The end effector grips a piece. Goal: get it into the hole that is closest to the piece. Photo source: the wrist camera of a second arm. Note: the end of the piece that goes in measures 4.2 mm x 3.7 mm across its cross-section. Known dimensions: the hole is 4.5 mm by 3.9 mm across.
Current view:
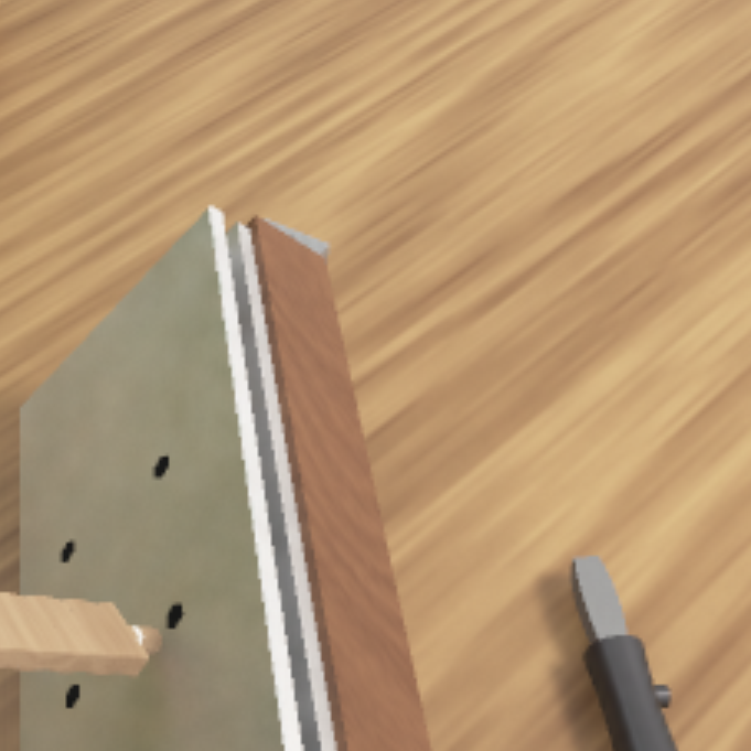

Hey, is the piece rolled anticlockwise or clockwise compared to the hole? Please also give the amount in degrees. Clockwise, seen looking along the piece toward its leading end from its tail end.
Unclear from this view: probably between 5° clockwise and 47° anticlockwise. A closer look or another angle would help.
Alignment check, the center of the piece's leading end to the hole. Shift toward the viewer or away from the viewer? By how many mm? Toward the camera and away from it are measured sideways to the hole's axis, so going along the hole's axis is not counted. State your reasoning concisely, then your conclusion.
Leading end at (154, 641), hole at (174, 615)
Gap along the axis ≈ 0.7 mm
Pushed straight in, it lands at (157, 642)
Its miss has a component of 6.1 px away from the viewer
Scale that way ≈ 3.46 px/mm
Offset = 6.1 / 3.46 = 1.8 mm
Answer: 1.8 mm toward
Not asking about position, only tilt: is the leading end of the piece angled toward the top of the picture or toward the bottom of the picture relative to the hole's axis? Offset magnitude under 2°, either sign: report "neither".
Up
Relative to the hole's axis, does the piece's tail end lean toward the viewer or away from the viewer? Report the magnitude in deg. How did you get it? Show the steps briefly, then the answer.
If it were straight, the piece would be seen about 58° from end-on
It's seen about 46° from end-on
Its tail end leans 58 - 46 = 12° toward the viewer, so its leading end points away from the viewer
Answer: 12° toward
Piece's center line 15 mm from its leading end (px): (81, 636)
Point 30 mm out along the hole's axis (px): (12, 550)
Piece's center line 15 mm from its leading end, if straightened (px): (75, 611)
